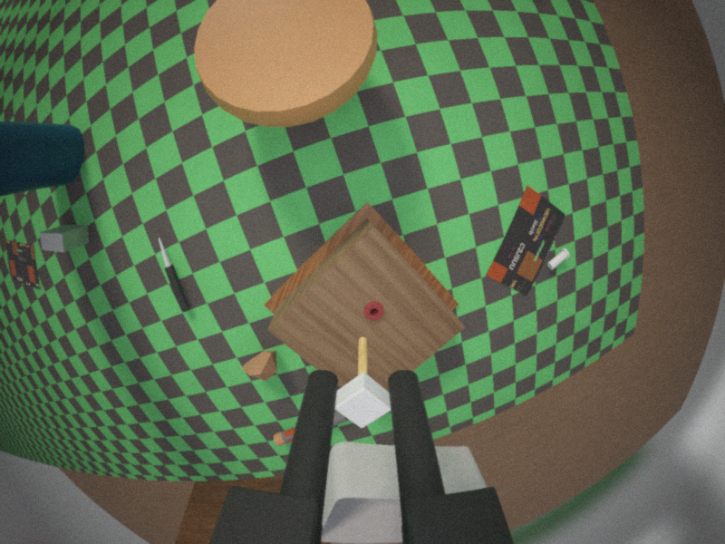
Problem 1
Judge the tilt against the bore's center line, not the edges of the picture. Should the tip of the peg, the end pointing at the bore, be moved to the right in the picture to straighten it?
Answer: No
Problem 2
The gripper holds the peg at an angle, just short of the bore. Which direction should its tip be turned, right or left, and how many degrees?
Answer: Left, 5 degrees
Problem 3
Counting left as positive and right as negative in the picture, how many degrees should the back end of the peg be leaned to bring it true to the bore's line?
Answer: -5°
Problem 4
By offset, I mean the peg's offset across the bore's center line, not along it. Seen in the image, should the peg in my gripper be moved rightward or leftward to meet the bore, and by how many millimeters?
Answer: Rightward, 10.1 mm
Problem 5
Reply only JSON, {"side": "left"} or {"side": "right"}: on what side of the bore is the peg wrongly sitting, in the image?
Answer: {"side": "left"}
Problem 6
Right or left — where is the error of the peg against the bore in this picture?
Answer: Left
